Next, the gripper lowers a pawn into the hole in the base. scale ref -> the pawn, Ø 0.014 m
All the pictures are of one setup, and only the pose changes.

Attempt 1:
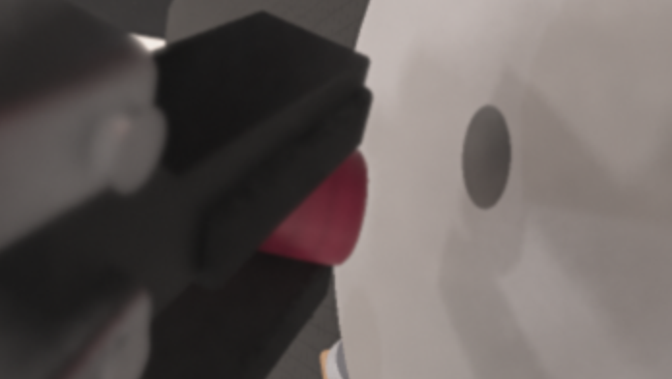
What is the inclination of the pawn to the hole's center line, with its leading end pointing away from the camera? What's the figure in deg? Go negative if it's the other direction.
-2

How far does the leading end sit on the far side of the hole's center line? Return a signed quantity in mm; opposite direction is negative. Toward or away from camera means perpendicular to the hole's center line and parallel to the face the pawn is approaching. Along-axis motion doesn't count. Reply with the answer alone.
-8.1
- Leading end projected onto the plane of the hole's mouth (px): (512, 214)

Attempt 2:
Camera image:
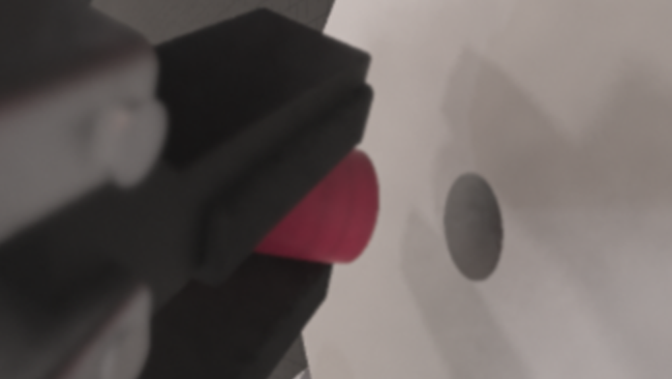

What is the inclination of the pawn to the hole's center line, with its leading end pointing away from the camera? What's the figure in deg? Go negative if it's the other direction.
7

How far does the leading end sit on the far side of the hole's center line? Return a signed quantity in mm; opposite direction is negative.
-0.9
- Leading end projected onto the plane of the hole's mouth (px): (473, 203)

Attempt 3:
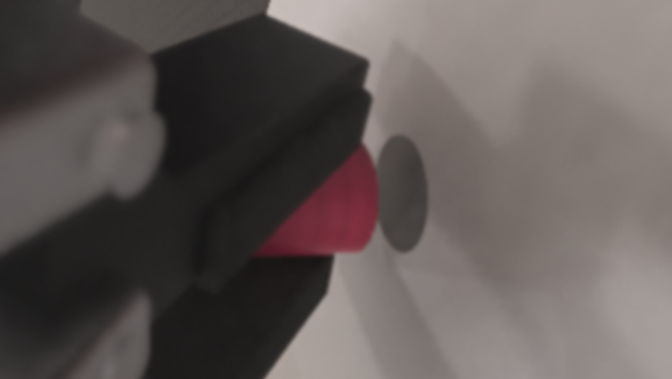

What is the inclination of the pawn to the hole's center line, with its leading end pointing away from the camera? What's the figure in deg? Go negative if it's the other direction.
0

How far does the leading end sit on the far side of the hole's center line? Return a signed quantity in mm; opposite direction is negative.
0.0
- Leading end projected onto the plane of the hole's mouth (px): (399, 193)

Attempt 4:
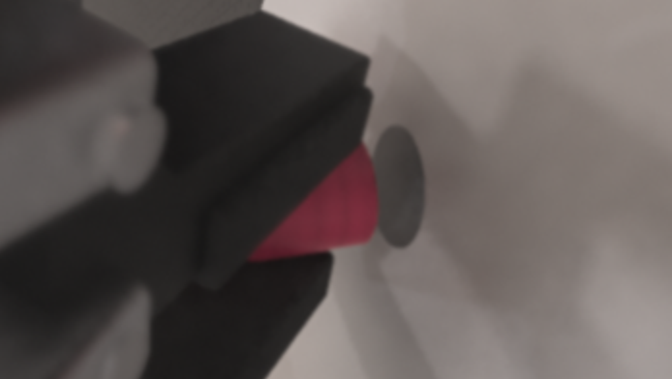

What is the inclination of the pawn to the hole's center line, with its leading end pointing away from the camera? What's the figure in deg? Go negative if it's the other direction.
-4

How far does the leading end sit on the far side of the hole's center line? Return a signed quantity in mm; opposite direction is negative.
2.8
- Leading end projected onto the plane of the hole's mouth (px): (385, 184)

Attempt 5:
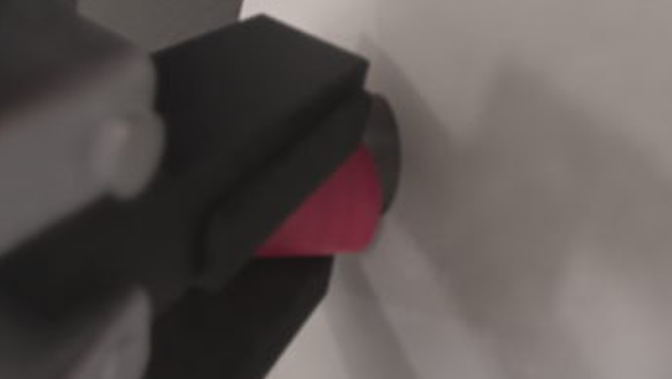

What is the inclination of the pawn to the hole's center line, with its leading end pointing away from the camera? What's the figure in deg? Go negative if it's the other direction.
3

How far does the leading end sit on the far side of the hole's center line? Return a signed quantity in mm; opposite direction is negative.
3.5
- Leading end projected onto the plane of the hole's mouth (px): (361, 194)

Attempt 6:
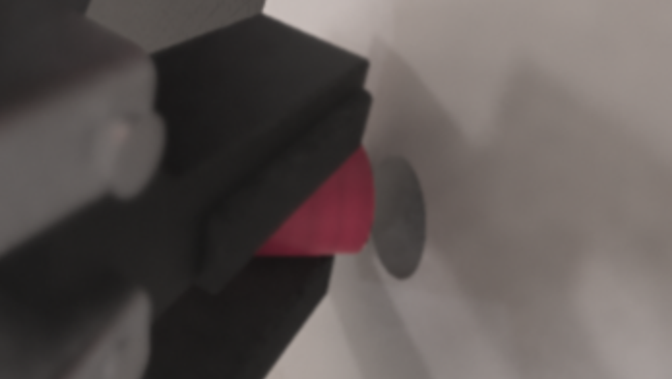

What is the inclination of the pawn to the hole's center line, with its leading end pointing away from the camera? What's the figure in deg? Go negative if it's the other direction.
-4

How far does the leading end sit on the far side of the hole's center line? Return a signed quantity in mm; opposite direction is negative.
4.1
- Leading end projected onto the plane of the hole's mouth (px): (379, 194)
